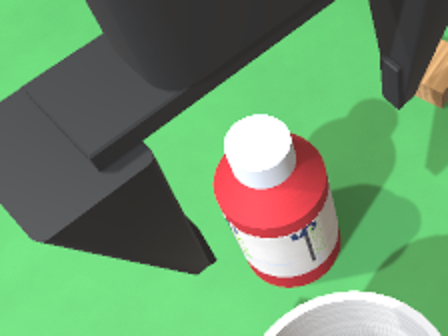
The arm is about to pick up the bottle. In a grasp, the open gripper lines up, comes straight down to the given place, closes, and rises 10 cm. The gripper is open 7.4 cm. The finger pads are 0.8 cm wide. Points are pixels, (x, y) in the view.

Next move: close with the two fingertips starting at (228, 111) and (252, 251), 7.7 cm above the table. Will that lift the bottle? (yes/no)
no
